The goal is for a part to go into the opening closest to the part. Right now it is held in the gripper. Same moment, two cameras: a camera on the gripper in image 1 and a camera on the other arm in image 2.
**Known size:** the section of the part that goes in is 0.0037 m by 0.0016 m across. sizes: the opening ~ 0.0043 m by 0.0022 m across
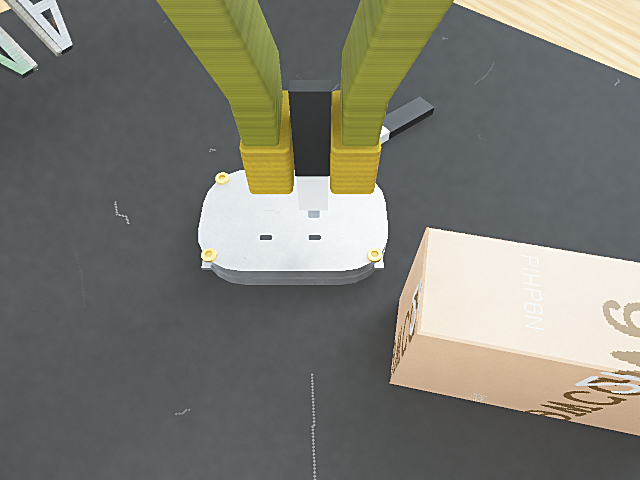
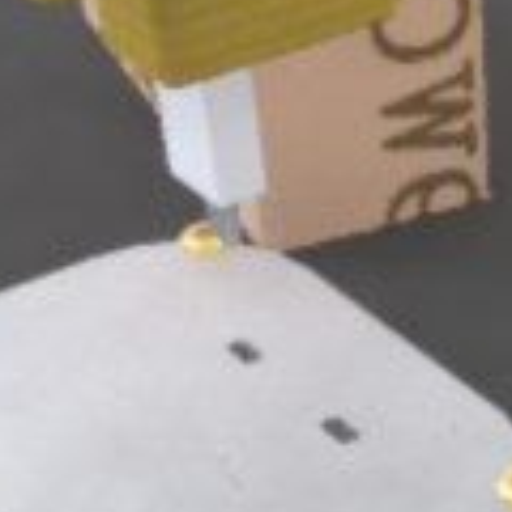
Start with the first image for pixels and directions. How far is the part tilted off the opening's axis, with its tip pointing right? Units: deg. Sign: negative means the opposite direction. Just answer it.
0
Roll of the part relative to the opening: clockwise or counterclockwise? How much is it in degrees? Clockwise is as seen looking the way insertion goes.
0 degrees
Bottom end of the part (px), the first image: (313, 215)
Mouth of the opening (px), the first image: (314, 237)
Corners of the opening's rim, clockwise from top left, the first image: (308, 234), (320, 234), (320, 240), (308, 240)
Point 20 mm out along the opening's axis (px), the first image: (313, 200)
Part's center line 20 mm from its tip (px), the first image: (312, 172)
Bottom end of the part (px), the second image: (227, 238)
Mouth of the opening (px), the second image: (244, 351)
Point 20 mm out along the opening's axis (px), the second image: (215, 162)
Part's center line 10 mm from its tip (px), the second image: (211, 138)
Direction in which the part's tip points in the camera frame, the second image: [0.03, 0.74, 0.67]
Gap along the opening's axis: 12.4 mm
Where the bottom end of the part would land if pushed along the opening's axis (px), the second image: (244, 351)
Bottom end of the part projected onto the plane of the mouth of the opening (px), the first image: (314, 237)
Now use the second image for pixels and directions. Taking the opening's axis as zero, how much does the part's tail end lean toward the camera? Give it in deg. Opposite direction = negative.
0
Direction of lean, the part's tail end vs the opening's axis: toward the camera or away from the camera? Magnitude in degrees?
0 degrees
